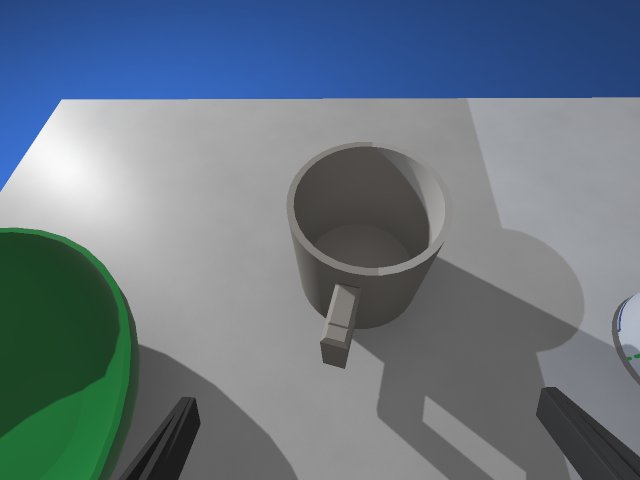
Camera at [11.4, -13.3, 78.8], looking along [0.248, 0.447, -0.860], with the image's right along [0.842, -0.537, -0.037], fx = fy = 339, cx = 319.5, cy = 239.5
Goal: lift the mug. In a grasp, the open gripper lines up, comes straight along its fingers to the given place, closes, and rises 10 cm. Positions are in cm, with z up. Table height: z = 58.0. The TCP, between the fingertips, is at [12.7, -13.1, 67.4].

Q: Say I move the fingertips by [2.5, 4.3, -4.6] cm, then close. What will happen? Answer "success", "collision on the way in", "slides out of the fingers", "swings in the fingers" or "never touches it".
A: success
